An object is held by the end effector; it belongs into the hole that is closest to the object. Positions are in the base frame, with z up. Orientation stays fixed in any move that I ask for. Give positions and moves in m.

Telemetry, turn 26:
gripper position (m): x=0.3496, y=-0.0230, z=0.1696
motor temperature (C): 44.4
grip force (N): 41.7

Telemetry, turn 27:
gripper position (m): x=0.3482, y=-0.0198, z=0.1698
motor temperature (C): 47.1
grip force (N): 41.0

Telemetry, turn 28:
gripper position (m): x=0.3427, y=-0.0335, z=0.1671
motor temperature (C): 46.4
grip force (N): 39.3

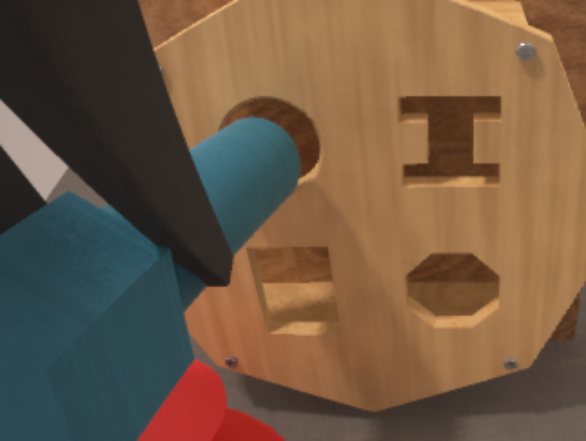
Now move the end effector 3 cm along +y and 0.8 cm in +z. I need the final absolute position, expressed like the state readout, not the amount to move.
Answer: x=0.3427, y=-0.0035, z=0.1751
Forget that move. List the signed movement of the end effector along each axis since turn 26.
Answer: x=-0.0069, y=-0.0105, z=-0.0025
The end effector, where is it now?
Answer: x=0.3427, y=-0.0335, z=0.1671
